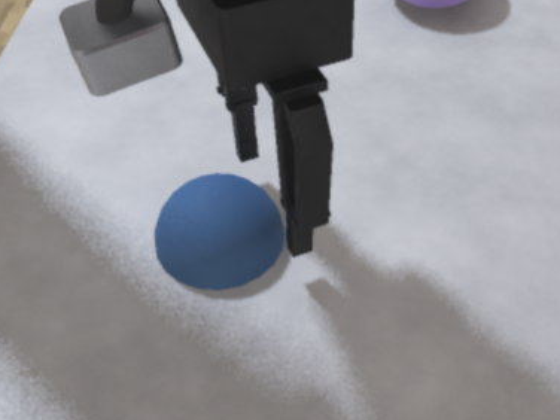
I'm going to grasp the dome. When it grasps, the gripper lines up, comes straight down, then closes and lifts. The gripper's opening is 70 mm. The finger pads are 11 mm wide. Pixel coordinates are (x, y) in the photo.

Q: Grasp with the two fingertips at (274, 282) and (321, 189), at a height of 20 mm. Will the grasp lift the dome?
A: No.
